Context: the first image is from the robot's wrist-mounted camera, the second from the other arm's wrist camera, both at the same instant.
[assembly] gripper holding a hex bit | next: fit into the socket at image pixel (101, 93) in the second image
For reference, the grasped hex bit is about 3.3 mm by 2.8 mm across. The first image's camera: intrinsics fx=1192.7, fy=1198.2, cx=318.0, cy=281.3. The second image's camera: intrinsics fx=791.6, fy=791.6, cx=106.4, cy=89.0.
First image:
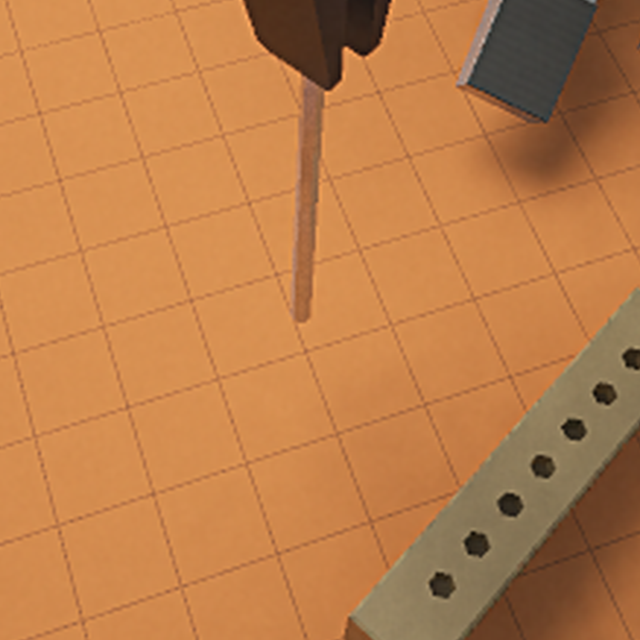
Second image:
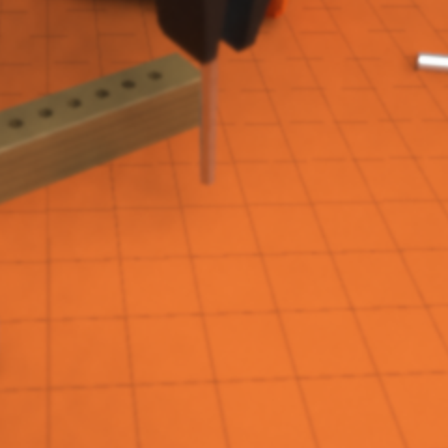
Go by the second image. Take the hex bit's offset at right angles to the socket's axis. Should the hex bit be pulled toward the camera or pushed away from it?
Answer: pushed
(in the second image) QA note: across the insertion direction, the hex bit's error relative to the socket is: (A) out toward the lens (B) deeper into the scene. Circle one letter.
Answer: A
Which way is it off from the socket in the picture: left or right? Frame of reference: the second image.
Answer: Right
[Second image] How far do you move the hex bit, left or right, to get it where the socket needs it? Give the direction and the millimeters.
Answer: 25.3 mm left
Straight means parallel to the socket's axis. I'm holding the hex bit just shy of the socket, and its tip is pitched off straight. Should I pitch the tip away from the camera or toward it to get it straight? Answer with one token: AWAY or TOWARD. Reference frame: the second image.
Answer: TOWARD
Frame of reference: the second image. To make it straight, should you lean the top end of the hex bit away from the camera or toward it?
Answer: away
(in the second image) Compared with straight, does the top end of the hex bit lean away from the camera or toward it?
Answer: toward
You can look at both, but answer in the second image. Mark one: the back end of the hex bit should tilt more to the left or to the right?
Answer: right
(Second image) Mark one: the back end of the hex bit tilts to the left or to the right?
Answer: left
